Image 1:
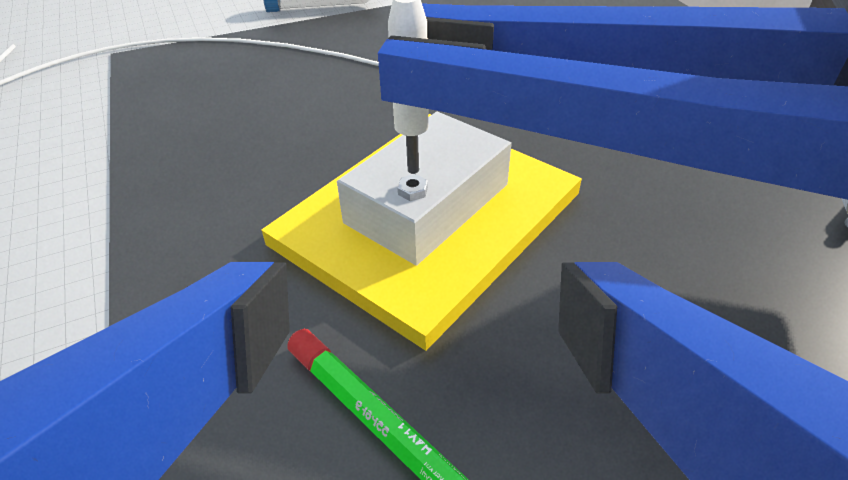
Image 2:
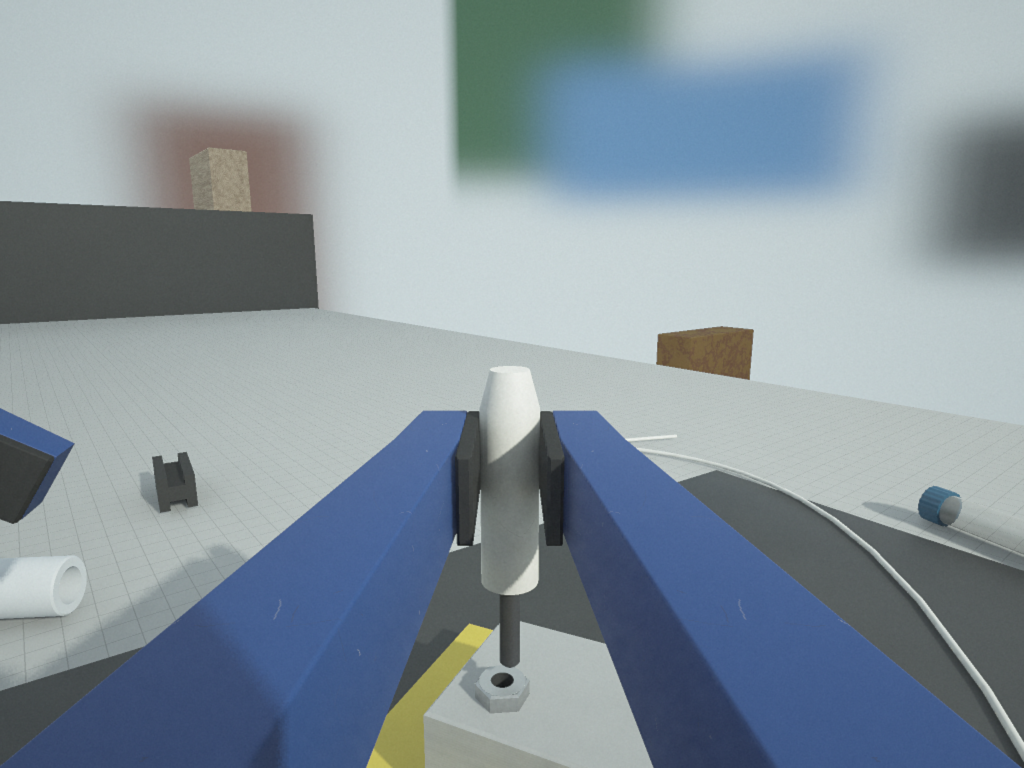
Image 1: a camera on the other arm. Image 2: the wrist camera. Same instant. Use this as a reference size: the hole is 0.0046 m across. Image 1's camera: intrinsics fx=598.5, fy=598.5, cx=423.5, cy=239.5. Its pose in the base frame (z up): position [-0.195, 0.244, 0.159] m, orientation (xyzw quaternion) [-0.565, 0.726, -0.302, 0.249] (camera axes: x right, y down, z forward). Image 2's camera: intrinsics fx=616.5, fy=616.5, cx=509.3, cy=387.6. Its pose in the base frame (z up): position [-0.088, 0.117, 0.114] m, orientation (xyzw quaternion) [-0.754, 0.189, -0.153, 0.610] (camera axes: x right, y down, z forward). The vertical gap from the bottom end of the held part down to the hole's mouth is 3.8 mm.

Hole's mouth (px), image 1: (412, 183)
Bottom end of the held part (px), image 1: (413, 171)
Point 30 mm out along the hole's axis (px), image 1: (409, 106)
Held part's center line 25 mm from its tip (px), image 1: (410, 106)
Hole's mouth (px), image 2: (502, 680)
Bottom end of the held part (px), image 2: (509, 663)
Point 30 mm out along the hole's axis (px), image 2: (501, 540)
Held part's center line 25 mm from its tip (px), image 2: (509, 545)
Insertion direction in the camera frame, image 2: [0.00, 0.98, 0.21]
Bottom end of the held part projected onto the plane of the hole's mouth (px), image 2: (509, 680)
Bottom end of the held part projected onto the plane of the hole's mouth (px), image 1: (413, 180)

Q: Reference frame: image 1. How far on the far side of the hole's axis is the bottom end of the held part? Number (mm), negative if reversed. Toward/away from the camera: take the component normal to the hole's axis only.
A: +1.4

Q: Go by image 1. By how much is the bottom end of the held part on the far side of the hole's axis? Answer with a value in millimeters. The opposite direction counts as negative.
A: +1.4
